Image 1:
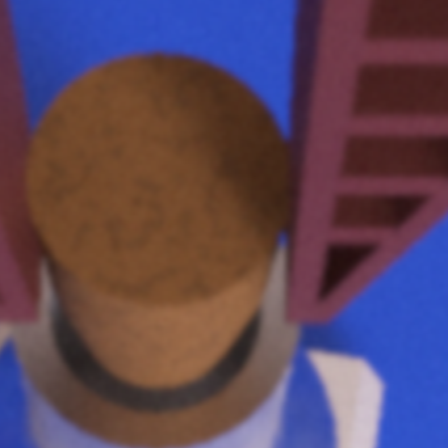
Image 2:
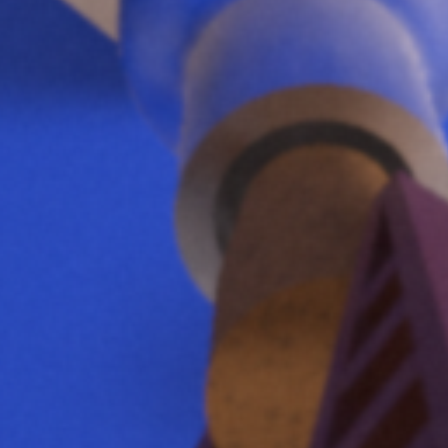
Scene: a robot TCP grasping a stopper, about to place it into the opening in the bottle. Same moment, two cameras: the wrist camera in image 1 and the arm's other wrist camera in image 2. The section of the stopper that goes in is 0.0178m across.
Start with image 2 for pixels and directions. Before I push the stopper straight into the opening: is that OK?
Yes. It's lined up and straight, so push it straight in.
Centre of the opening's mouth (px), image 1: [155, 309]
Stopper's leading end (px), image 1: [157, 310]
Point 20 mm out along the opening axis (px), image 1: [156, 214]
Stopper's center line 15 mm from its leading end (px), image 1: [159, 241]
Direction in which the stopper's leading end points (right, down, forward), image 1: [-0.05, 0.16, 0.99]
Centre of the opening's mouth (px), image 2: [318, 216]
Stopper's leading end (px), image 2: [320, 216]
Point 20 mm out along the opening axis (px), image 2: [332, 345]
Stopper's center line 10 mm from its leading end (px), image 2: [327, 275]
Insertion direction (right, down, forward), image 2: [-0.08, -0.31, 0.95]
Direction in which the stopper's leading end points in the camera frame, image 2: [-0.08, -0.31, 0.95]
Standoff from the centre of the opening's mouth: 0.2 mm
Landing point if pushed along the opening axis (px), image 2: [320, 215]
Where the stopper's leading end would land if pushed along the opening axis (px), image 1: [157, 310]
